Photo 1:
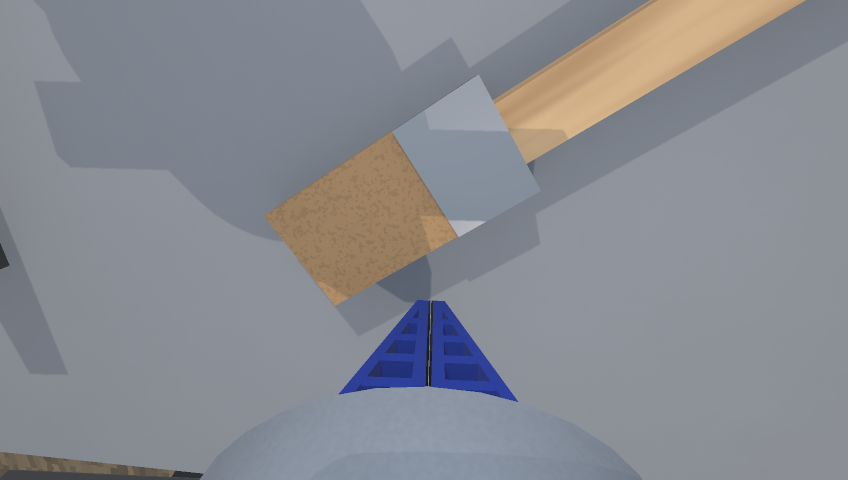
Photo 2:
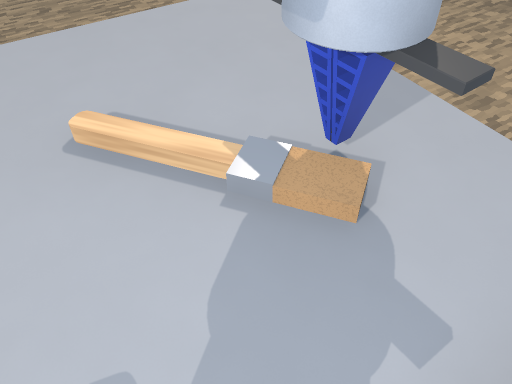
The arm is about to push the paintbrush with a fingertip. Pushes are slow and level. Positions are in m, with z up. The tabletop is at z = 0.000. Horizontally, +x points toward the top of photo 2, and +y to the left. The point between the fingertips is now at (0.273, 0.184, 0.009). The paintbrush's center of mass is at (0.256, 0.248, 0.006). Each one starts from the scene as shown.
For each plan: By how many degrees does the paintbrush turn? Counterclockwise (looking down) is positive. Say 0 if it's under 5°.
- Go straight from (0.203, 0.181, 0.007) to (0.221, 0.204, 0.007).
0
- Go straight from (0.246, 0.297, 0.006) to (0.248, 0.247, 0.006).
0
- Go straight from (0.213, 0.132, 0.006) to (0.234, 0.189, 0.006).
0
